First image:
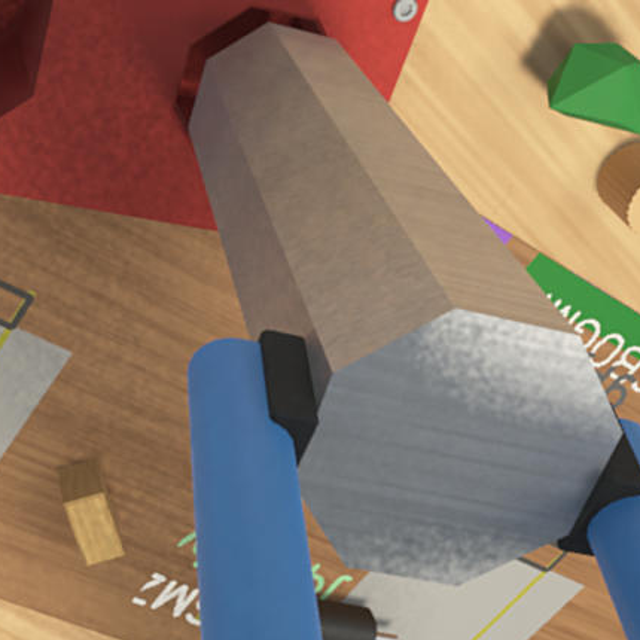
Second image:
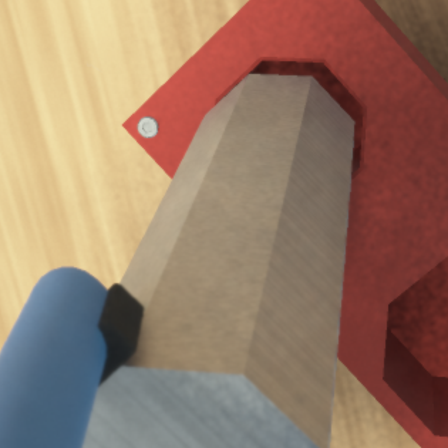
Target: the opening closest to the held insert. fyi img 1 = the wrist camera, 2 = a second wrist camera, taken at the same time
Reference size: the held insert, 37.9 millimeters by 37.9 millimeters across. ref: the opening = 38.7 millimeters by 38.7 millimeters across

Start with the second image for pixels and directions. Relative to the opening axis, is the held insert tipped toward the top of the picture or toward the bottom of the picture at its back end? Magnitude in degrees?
8° down
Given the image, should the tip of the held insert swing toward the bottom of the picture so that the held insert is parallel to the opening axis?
Yes
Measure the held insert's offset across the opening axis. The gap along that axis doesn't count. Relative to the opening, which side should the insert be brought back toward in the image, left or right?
Right
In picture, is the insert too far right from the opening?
No
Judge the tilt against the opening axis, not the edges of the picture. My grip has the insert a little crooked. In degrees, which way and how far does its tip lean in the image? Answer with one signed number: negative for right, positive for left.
2°
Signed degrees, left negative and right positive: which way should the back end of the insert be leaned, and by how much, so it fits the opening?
-2°
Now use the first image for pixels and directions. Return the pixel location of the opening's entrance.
[258, 95]
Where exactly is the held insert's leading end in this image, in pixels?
[276, 113]
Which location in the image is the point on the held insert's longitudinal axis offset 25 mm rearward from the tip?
[293, 147]
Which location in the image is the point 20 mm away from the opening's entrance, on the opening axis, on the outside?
[279, 127]
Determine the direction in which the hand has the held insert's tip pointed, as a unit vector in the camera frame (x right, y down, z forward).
[-0.05, -0.52, 0.85]
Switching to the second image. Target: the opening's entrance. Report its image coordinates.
[289, 134]
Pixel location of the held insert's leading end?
[278, 148]
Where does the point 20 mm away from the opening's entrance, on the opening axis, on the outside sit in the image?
[280, 147]
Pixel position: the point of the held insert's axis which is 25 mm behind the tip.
[269, 181]
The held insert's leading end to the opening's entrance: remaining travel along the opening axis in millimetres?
15 mm
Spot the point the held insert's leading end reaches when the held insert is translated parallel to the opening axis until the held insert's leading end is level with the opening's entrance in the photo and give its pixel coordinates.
[284, 138]
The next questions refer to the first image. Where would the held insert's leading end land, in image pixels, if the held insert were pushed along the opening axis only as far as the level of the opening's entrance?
[261, 89]
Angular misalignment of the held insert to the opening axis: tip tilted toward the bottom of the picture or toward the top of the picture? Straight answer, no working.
Down
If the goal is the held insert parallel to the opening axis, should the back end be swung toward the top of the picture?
No
